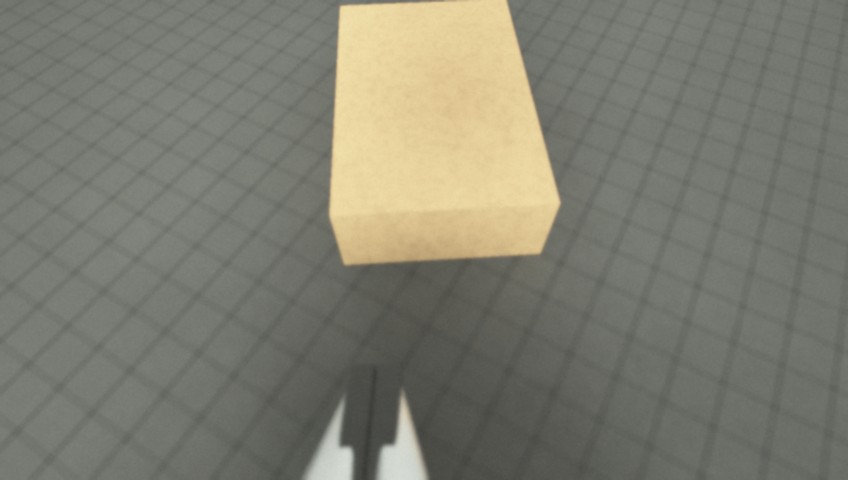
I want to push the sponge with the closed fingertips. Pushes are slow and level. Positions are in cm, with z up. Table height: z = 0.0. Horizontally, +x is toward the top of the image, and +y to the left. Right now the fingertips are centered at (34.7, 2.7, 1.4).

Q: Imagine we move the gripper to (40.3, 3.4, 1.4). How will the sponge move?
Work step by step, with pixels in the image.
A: The push goes from (378, 391) to (362, 195).
In the image, it goes mostly up.
The center of mass is at (432, 119).
The push's line passes left of the center of mass.
Pushing up, left of the center of mass, turns it clockwise.
Answer: It slides, and turns clockwise by about 10° (seen from above).

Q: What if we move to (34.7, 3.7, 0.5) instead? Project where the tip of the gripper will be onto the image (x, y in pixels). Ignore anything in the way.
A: (339, 400)
